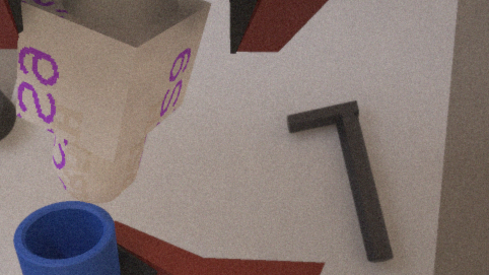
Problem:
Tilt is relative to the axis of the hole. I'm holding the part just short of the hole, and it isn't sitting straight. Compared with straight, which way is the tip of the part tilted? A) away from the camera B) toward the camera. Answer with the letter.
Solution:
A

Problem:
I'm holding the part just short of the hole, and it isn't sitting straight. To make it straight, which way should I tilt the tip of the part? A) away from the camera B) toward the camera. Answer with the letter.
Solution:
B

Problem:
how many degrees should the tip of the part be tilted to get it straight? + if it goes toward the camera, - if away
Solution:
+7°

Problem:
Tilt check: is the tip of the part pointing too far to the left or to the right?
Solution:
left

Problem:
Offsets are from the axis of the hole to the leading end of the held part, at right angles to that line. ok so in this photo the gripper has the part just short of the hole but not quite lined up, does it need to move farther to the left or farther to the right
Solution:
farther to the left

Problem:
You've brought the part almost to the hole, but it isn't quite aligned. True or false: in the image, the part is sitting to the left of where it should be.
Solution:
False

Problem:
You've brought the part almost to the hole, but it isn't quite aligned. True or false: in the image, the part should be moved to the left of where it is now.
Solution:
True
